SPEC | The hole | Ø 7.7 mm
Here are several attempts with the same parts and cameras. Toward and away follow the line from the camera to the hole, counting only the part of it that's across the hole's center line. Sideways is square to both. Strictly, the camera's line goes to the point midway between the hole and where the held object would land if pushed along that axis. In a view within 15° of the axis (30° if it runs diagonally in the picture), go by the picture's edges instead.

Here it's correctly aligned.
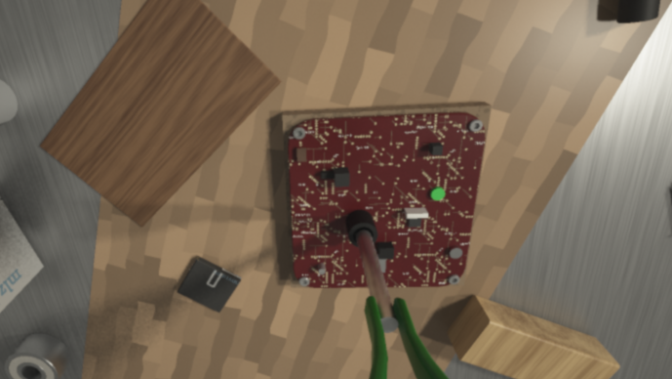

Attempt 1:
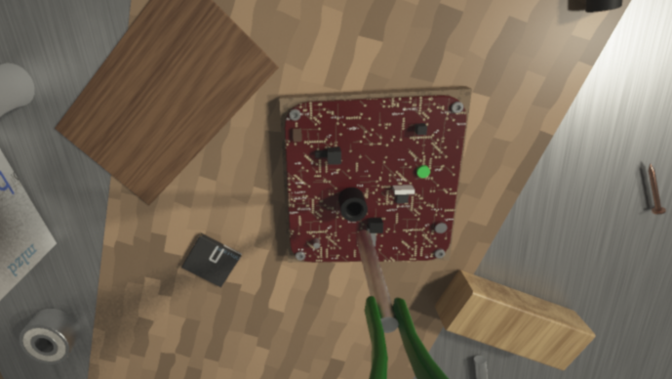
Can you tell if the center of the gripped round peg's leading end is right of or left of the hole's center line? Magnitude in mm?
Right, 1 mm
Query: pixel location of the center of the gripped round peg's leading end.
(363, 236)
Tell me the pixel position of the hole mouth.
(354, 210)
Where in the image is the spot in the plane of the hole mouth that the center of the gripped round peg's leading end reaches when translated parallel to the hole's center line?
(357, 216)
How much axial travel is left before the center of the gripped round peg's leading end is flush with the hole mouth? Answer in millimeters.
20 mm

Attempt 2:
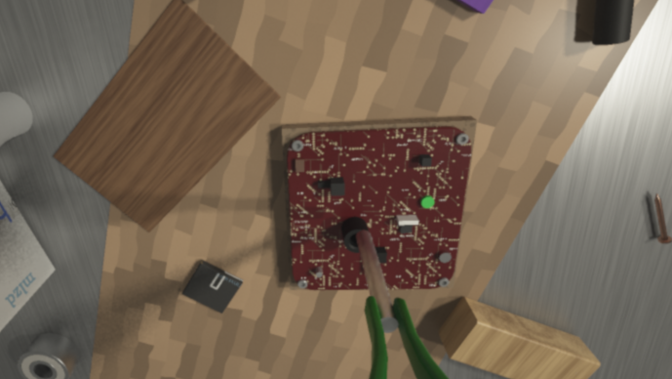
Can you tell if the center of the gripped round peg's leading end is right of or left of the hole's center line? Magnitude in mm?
Right, 3 mm
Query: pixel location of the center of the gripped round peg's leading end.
(363, 236)
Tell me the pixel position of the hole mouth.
(357, 241)
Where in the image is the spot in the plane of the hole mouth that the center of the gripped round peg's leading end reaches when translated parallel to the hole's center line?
(360, 224)
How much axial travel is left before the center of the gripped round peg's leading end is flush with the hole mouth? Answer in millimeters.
11 mm

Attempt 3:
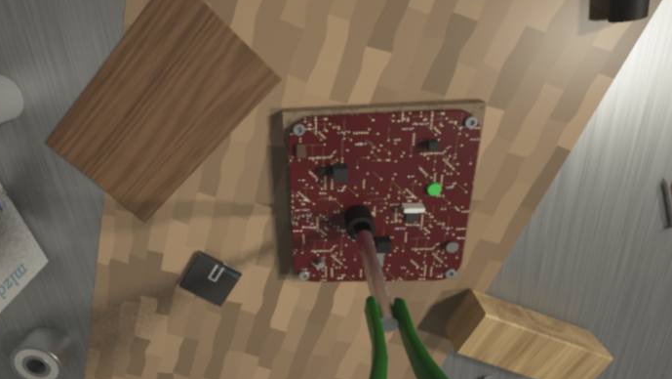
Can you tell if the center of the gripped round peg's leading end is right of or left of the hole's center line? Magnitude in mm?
0 mm
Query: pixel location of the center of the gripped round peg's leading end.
(364, 236)
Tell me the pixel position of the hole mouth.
(361, 229)
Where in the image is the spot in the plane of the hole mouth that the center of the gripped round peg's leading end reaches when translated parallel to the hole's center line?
(362, 229)
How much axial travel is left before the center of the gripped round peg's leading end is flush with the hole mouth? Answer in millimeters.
6 mm

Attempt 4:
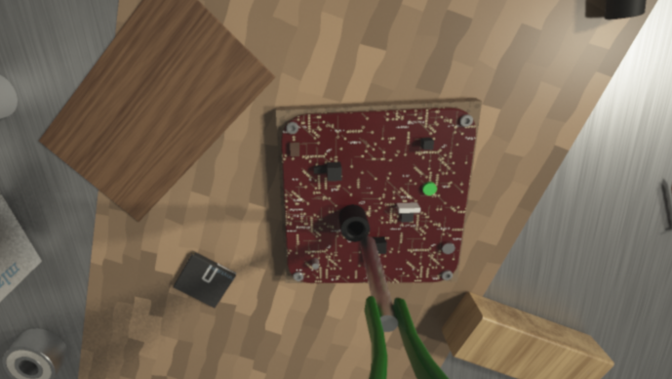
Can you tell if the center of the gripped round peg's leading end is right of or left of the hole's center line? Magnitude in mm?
Right, 4 mm
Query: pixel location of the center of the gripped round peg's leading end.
(367, 243)
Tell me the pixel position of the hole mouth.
(355, 229)
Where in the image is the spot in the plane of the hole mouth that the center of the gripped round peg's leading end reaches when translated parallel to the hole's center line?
(366, 239)
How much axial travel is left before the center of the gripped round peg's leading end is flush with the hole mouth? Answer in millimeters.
4 mm

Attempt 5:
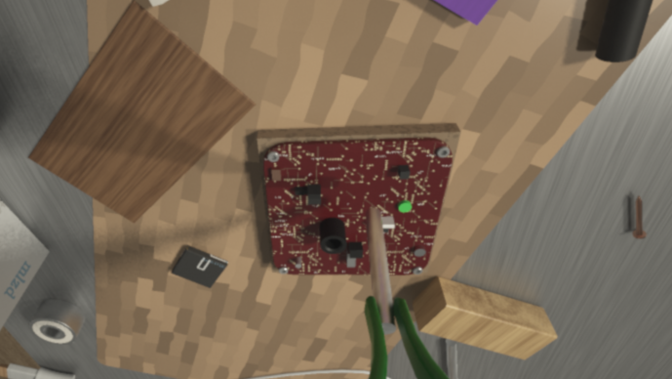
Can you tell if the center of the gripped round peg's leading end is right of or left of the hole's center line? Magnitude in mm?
Right, 20 mm
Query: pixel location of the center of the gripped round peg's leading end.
(373, 213)
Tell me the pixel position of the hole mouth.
(333, 245)
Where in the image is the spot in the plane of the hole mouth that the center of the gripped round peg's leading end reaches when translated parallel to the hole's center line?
(370, 201)
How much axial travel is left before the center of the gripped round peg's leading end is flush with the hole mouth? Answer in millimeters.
8 mm

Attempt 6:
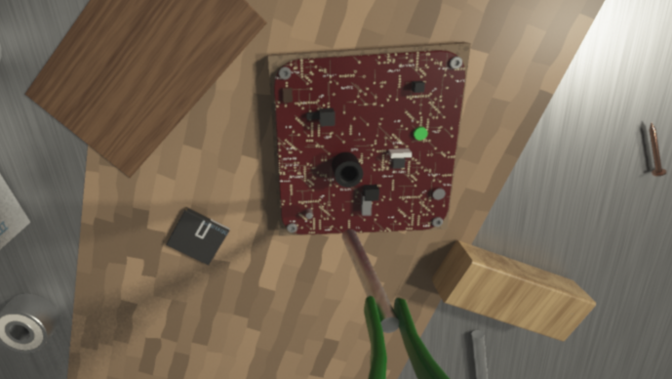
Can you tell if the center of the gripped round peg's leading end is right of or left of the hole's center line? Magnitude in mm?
Left, 9 mm
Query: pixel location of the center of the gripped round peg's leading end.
(349, 235)
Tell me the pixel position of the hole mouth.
(349, 174)
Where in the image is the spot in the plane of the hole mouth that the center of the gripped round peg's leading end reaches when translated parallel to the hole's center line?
(344, 218)
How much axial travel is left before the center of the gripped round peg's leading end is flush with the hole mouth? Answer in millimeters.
16 mm

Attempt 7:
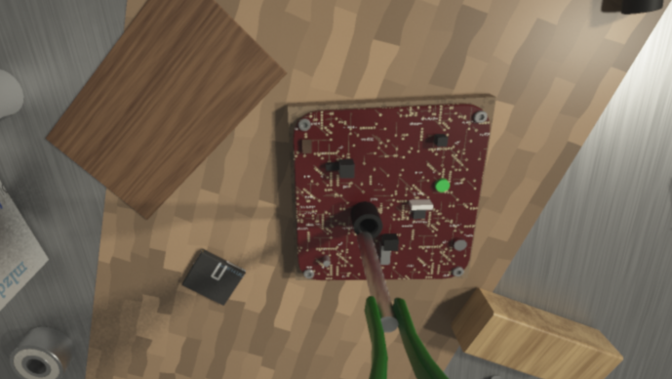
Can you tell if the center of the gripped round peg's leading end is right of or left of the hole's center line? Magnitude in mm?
Left, 3 mm
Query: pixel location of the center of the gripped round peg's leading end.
(364, 238)
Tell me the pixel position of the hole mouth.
(368, 227)
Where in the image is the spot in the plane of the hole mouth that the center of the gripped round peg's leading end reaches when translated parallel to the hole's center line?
(363, 234)
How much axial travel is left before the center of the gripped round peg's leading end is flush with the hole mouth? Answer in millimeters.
3 mm
